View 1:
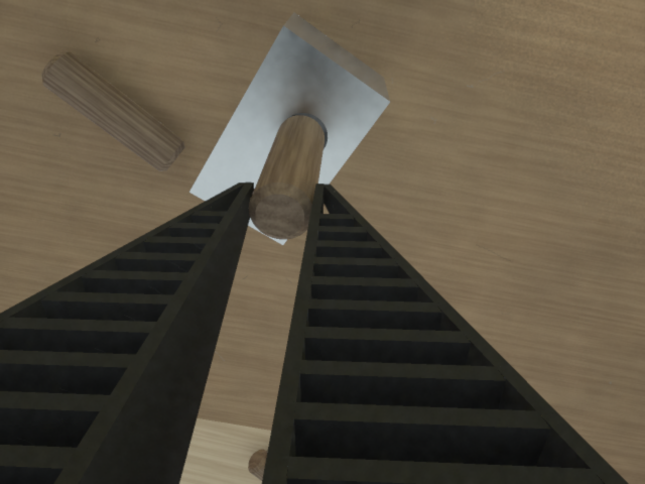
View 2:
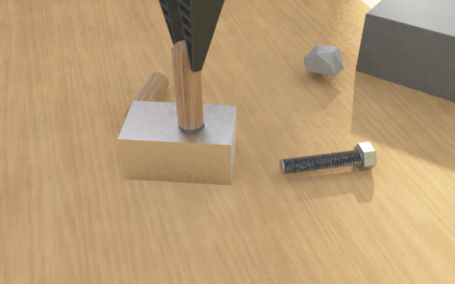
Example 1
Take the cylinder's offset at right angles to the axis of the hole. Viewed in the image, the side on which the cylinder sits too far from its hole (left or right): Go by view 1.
Left
